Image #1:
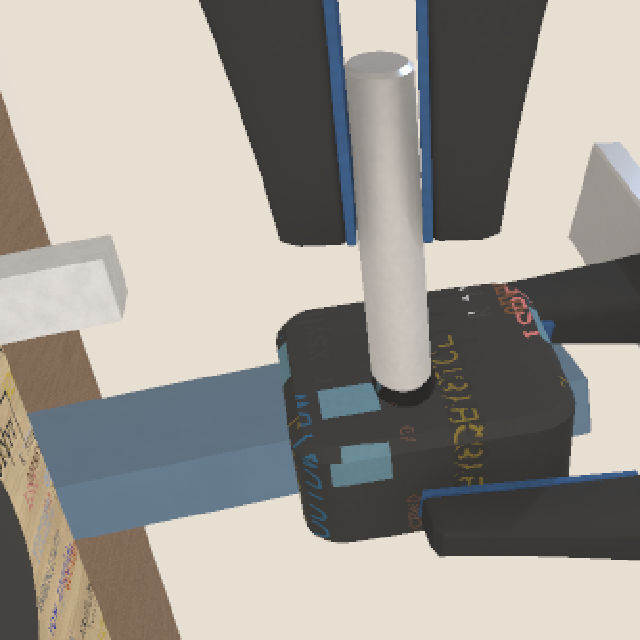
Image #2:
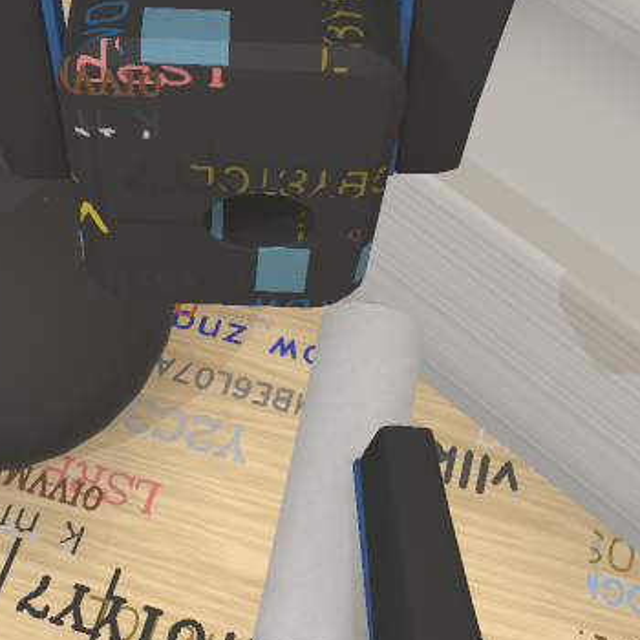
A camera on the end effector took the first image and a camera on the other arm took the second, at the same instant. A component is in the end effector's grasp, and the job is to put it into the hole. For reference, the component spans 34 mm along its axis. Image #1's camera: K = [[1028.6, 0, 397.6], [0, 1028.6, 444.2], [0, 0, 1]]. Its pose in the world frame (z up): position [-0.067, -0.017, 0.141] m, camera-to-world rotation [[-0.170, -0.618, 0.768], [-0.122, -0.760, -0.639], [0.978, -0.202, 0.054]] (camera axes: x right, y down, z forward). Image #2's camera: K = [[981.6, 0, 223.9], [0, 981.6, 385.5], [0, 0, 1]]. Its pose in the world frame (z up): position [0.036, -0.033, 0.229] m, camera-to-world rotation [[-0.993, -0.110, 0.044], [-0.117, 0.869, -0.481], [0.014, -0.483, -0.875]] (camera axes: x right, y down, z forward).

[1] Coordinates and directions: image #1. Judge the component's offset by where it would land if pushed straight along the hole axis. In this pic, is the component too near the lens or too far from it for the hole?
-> Too near
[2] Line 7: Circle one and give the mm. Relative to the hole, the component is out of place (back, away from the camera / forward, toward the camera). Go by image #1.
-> Forward, toward the camera, 11.3 mm
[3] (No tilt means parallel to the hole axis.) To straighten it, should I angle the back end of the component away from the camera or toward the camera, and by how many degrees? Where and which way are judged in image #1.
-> Toward the camera, 11 degrees
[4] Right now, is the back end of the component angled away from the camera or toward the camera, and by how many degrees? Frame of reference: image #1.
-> Away from the camera, 11 degrees
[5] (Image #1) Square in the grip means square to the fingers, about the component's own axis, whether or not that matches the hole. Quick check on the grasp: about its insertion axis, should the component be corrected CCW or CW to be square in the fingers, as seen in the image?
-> CW
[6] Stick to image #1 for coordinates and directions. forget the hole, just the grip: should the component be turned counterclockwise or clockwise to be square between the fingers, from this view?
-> clockwise
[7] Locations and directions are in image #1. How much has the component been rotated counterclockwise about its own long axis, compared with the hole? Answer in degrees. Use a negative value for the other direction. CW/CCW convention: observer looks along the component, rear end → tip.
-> 1
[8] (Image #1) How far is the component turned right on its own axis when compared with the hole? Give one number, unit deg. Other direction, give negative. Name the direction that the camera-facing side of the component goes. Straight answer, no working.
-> 1
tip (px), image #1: [401, 372]
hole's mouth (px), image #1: [402, 376]
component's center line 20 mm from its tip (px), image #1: [388, 201]
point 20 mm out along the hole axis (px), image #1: [394, 244]
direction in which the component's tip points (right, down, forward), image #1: [0.07, 0.83, 0.55]
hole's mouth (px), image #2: [259, 223]
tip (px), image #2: [373, 321]
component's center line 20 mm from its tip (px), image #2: [340, 503]
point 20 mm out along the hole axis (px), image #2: [257, 392]
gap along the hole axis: 10.5 mm
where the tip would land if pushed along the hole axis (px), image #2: [367, 238]
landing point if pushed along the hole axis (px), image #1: [405, 438]
